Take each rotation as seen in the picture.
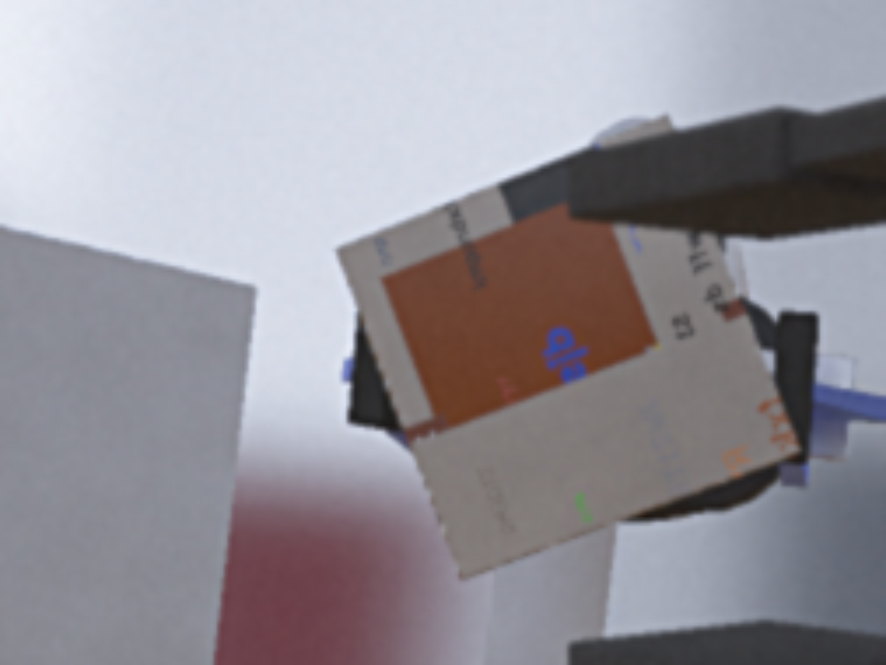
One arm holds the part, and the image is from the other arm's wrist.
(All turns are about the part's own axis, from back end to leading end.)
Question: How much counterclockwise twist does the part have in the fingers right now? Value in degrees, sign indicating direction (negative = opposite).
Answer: 25.6
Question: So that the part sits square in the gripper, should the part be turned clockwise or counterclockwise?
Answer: clockwise
